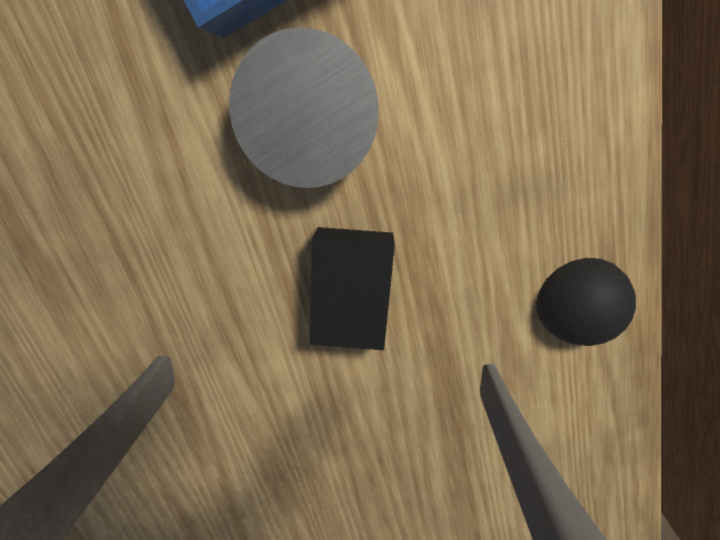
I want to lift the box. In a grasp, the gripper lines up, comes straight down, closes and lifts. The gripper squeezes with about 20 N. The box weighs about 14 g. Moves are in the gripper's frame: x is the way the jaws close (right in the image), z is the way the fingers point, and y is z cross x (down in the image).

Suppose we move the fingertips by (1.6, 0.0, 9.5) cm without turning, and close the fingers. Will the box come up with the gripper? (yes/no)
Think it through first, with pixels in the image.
Open fingertips: (280, 268) and (471, 271)
Their height above the table: 1.2 cm
Way in: clear.
The fingers overlap it by 1.0 cm from their tips.
Width at the pads: 4.3 cm
Once gripped, the pads press on it about 5° from head-on.
Weight: about 14 g
Center of mass: (351, 288), 1.2 cm horizontally from the middle of where it's gripped
The pads can hold that.
Answer: yes

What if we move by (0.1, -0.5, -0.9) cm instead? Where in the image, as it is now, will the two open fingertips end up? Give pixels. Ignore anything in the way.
(161, 373) and (493, 382)

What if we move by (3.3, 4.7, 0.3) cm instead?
(281, 472) and (555, 481)

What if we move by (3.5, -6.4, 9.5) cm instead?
(310, 147) and (523, 149)

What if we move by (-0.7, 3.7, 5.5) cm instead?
(220, 369) and (431, 374)
